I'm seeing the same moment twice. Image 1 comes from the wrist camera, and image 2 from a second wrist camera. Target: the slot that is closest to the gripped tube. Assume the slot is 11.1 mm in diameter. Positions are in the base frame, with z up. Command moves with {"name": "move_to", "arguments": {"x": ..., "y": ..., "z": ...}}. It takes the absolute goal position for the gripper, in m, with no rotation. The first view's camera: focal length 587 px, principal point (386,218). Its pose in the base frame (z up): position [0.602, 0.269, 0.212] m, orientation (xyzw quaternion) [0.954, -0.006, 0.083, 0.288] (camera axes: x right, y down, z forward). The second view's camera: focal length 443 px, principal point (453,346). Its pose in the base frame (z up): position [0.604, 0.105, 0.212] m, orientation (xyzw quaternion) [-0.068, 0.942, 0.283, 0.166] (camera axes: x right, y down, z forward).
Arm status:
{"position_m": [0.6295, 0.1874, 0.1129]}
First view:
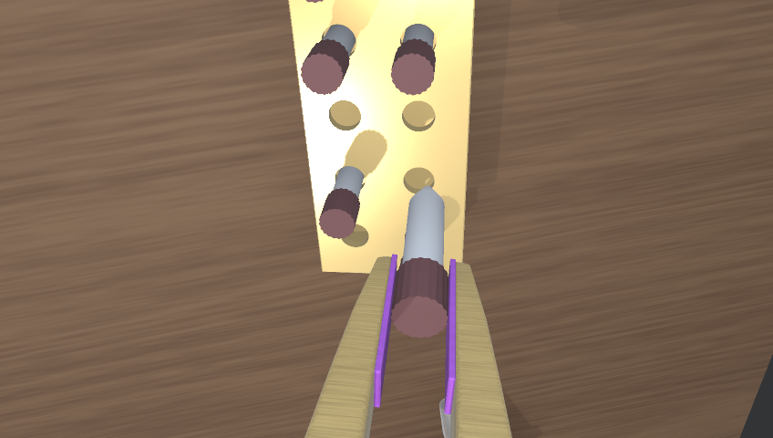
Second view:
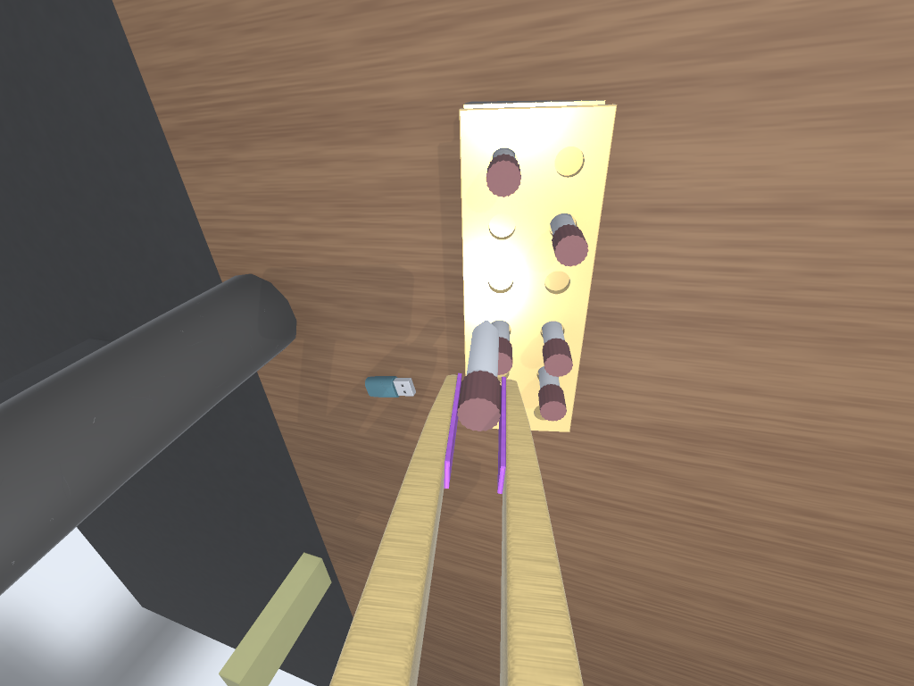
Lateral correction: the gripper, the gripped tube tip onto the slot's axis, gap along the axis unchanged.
{"name": "move_to", "arguments": {"x": 0.6247, "y": 0.1896, "z": 0.1117}}
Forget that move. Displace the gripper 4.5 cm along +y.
{"name": "move_to", "arguments": {"x": 0.6295, "y": 0.2324, "z": 0.1129}}
